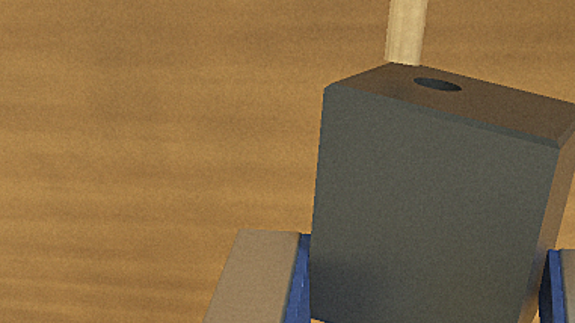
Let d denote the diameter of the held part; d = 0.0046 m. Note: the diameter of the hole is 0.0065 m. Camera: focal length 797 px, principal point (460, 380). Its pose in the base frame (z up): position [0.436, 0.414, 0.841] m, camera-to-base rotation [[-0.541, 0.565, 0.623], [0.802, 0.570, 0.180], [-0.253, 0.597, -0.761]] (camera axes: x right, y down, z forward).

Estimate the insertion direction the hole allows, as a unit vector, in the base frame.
[0.89, 0.43, 0.15]
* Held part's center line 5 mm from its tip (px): (406, 20)
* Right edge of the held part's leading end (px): (419, 65)
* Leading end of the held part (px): (401, 62)
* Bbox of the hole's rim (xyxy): [413, 77, 461, 91]
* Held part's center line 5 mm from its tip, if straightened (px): (407, 21)

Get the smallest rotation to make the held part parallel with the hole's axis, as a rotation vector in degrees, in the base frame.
[-3, 7, -3]

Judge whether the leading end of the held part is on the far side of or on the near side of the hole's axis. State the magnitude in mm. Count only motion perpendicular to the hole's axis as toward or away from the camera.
1 mm to the near side

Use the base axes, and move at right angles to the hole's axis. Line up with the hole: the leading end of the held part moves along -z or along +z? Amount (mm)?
2 mm -z

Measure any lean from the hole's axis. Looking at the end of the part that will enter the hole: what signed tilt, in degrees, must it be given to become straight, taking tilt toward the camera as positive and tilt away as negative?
-8°
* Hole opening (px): (437, 84)
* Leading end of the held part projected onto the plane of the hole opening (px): (399, 79)

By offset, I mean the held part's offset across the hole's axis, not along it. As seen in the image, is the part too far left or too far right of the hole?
Too far left

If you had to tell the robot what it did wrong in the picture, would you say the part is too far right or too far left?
I'd say it's too far left.
